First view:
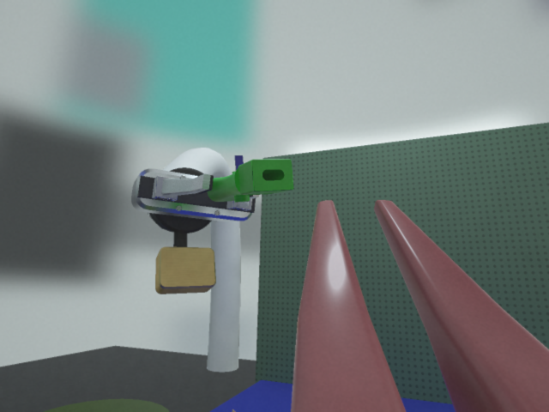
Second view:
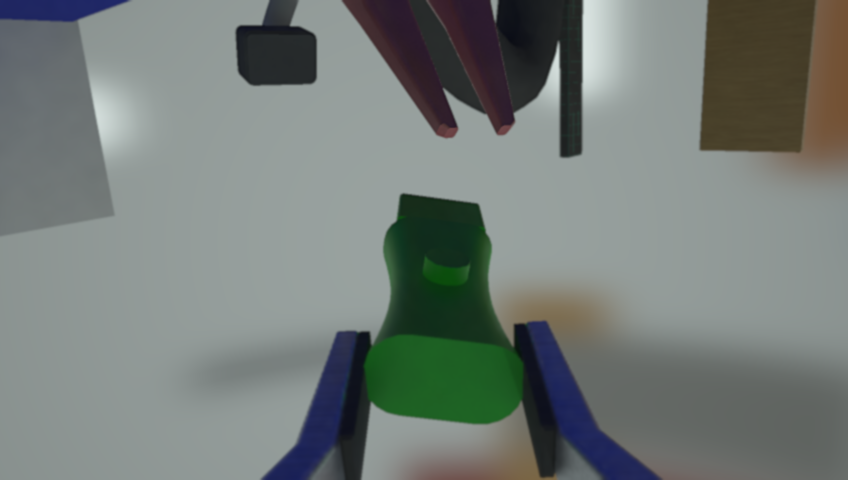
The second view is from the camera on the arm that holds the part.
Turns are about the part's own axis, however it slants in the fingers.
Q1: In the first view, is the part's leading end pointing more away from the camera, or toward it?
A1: toward
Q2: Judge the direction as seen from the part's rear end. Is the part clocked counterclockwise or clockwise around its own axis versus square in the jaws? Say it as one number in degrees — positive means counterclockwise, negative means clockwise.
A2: -11.5
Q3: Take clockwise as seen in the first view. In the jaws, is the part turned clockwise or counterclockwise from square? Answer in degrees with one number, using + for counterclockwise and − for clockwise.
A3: +11.5
